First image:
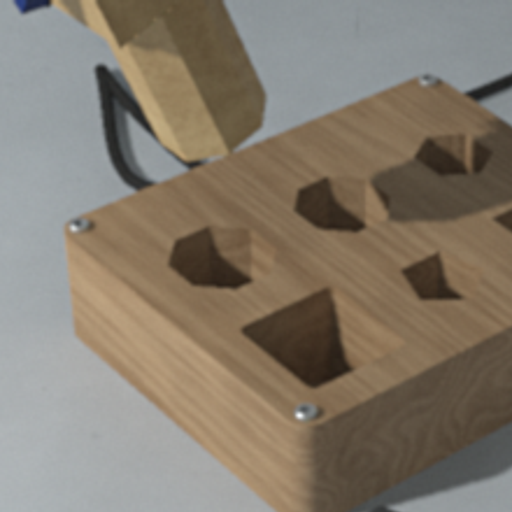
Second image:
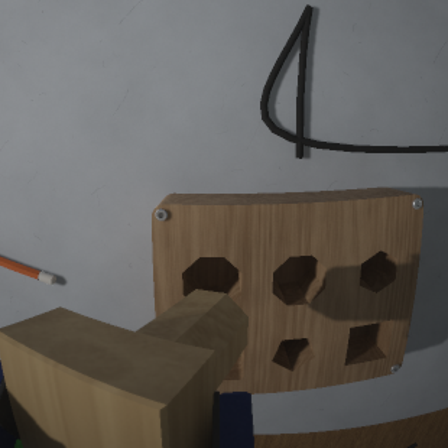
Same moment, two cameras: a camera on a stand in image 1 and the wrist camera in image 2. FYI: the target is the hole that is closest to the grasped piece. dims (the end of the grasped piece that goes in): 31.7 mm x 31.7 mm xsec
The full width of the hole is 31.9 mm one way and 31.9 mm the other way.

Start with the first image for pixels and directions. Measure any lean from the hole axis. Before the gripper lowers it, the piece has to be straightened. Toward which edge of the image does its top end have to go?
Right

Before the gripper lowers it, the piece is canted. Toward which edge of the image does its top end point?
Left

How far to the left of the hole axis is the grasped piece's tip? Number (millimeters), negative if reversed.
+0.7

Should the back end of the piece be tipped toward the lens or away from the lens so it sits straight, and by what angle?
Away from the lens, 9°

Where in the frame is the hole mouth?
(222, 257)

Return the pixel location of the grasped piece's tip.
(214, 119)

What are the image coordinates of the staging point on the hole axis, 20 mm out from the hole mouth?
(220, 203)

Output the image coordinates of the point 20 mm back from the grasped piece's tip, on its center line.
(189, 69)

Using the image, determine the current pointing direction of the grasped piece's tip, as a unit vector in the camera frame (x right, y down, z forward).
[0.25, 0.55, 0.80]

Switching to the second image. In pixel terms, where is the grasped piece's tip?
(210, 325)

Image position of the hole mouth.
(212, 284)

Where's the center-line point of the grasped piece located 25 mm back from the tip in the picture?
(184, 351)

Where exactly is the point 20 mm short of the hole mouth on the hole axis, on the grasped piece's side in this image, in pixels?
(211, 299)

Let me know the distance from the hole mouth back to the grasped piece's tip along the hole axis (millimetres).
48.8

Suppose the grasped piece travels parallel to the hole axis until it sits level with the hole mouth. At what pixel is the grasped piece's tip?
(212, 282)

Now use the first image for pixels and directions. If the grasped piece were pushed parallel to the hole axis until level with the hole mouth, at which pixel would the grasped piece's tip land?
(219, 254)
